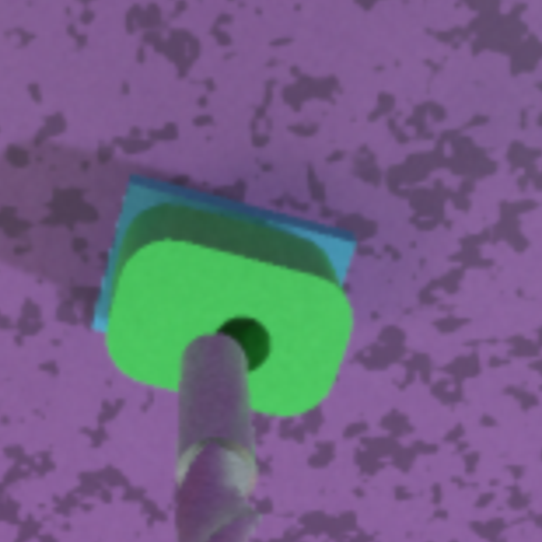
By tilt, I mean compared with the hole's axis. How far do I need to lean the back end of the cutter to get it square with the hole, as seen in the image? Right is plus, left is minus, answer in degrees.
2°
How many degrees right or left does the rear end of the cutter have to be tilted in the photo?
2° right.
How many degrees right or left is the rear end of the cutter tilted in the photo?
2° left.
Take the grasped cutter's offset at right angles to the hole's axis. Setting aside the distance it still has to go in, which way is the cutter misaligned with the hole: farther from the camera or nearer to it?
Nearer
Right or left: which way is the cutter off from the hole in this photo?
It's off to the left.
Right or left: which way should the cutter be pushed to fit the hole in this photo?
It should be pushed to the right.
